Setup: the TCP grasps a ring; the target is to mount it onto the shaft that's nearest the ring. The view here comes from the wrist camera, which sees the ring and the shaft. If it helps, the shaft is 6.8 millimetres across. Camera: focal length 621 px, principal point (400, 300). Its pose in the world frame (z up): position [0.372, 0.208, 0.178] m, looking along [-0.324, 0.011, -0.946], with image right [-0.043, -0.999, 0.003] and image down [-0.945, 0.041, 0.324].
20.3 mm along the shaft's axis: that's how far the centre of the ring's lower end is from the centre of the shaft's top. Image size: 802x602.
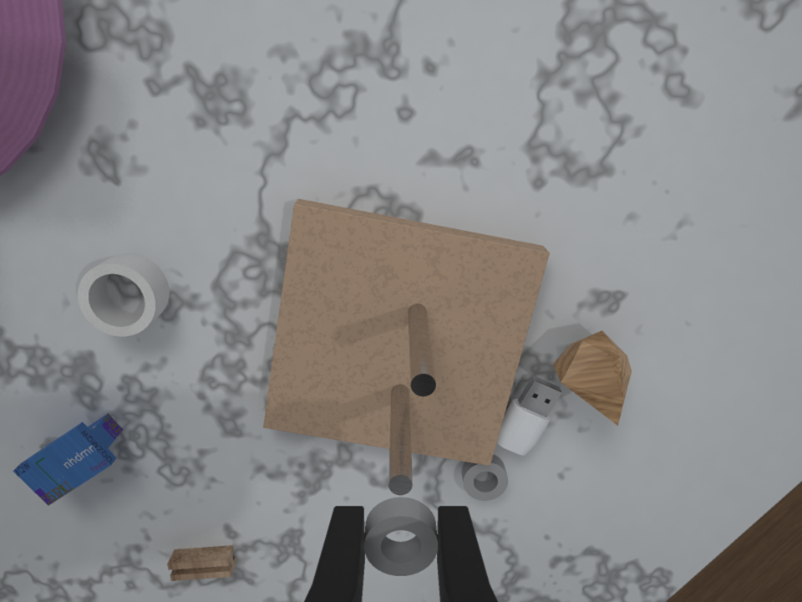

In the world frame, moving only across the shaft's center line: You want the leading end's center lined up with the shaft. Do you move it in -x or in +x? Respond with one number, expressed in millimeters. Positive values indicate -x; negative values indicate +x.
2

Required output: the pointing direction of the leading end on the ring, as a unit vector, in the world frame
[0.01, 0.01, -1.00]

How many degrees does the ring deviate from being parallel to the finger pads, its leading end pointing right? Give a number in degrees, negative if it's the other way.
-1

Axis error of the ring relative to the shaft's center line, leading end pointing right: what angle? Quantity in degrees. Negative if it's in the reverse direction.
-1

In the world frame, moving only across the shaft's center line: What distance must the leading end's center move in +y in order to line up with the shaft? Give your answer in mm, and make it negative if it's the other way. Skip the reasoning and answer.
0

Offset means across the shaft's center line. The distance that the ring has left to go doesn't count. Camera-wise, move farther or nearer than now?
Farther
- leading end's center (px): (400, 525)
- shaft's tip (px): (400, 485)
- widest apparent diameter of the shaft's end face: 24 px
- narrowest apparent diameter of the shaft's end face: 20 px
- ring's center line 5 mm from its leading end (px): (400, 539)
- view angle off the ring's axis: 40°
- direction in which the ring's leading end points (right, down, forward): [-0.01, -0.34, 0.94]
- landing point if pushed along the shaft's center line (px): (400, 478)
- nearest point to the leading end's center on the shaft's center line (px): (400, 533)
